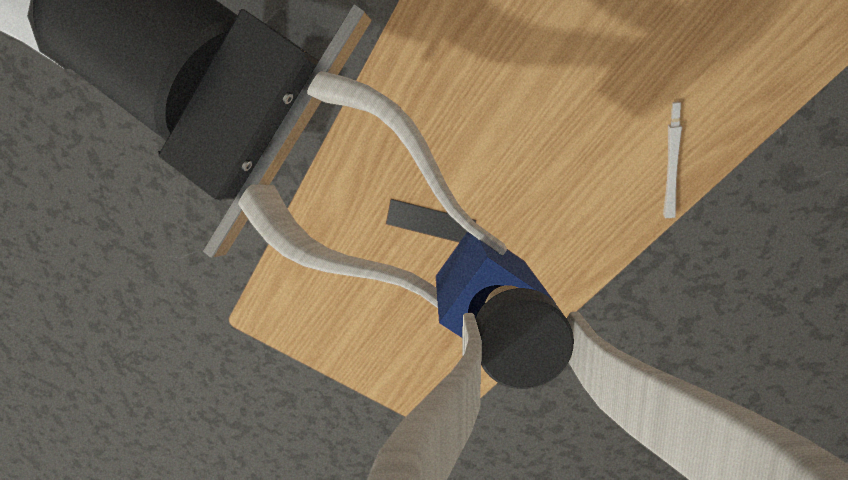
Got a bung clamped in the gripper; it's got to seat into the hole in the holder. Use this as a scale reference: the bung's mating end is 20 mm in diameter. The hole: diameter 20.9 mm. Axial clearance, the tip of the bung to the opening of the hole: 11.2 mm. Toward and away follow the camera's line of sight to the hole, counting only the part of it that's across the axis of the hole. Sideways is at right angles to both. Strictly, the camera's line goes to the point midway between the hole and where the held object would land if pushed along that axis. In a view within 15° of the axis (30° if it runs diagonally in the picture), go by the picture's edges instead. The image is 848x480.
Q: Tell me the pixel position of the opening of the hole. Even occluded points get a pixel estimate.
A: [496, 312]
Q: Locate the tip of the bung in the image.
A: [507, 306]
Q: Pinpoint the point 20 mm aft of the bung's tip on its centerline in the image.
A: [518, 331]
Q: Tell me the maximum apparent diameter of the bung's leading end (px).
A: 45
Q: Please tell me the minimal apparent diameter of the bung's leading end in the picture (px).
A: 41
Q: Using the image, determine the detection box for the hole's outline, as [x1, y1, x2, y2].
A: [467, 285, 525, 339]
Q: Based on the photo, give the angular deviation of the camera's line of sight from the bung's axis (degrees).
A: 24
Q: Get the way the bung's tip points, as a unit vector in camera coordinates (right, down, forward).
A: [-0.02, -0.25, 0.97]
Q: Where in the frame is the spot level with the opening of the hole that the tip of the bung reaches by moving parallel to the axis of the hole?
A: [502, 296]
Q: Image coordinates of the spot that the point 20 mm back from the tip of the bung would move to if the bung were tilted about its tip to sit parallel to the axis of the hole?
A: [517, 329]
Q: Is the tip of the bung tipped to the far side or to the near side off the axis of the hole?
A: near side
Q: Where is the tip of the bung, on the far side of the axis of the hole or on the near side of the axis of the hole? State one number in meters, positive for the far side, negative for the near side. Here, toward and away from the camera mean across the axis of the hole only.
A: -0.0050
